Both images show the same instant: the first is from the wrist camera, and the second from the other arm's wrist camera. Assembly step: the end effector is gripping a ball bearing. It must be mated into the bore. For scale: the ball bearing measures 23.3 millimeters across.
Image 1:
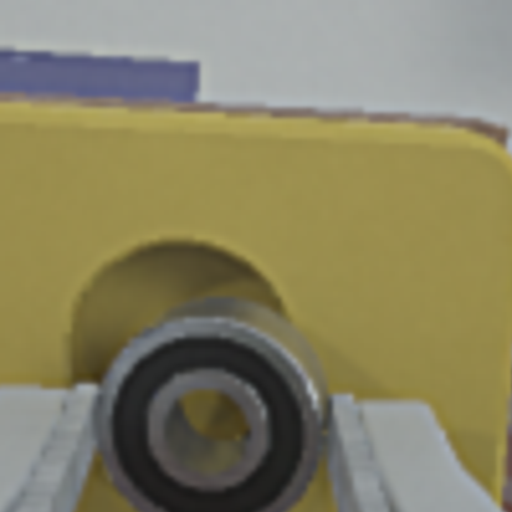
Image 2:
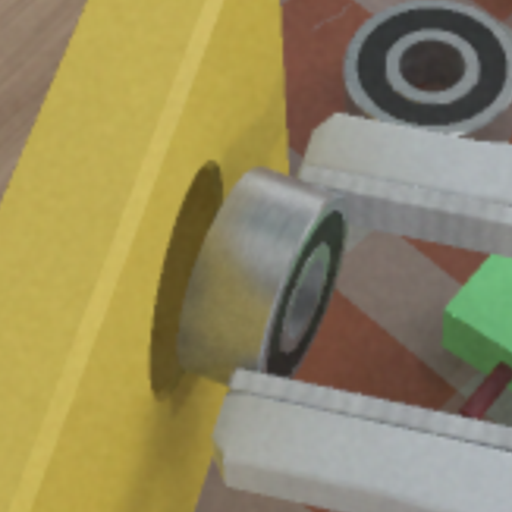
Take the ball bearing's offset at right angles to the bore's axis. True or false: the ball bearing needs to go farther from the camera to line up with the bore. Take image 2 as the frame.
False

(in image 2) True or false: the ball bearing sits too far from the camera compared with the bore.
True

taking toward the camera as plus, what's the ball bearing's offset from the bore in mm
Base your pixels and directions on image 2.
-6.6 mm

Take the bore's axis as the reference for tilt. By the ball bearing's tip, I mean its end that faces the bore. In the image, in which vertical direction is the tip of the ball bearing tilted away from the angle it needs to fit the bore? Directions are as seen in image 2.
Up

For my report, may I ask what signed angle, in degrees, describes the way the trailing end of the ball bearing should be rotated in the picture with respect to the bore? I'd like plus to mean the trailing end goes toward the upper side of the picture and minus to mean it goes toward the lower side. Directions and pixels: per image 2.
+8°

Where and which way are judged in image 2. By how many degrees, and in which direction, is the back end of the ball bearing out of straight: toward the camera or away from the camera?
5°, toward the camera

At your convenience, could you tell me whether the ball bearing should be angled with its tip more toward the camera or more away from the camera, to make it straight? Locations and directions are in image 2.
Toward

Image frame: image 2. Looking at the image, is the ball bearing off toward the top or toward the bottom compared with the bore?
It's off toward the top of the image.
